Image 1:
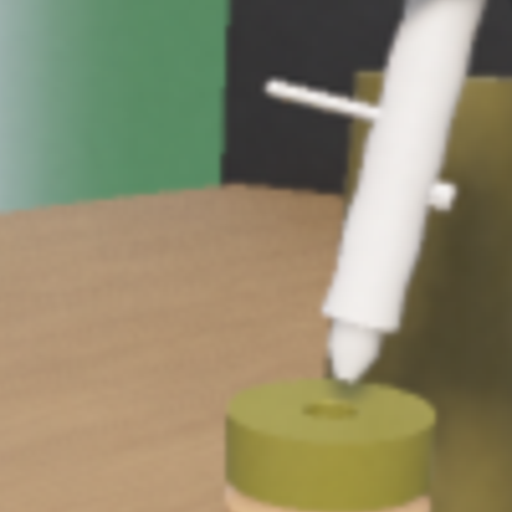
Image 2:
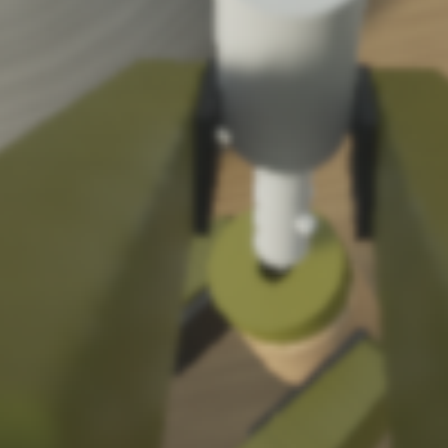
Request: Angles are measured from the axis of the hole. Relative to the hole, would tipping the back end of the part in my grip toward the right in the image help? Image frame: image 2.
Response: No

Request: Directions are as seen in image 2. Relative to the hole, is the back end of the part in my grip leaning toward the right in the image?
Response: Yes

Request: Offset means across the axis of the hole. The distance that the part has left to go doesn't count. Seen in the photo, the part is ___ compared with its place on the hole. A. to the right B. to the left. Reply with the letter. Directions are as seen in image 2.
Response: A

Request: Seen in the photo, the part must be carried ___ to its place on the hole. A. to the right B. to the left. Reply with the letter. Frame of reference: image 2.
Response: B
